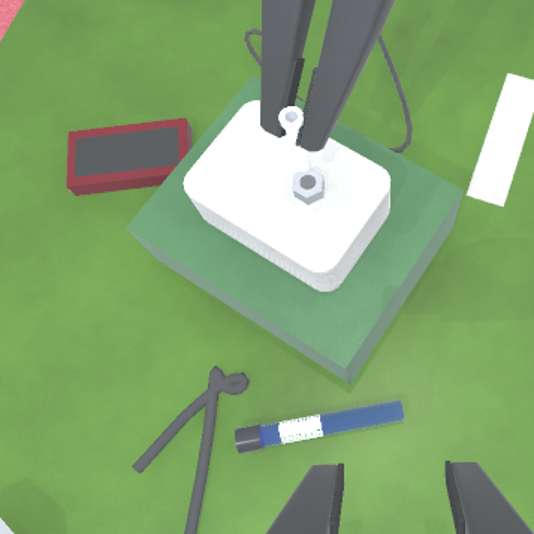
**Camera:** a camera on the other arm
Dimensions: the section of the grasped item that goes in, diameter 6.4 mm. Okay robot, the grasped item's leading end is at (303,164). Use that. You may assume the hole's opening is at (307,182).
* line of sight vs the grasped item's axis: 31°
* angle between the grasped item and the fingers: 41°
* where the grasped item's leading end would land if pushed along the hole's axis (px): (308,186)
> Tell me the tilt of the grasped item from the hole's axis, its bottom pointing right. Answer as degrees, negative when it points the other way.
0
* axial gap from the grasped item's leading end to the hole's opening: 18.6 mm
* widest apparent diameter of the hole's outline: 17 px
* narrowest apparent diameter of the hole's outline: 15 px
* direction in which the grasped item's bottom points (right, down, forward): [0.02, 0.31, 0.95]
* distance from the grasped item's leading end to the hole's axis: 2.2 mm
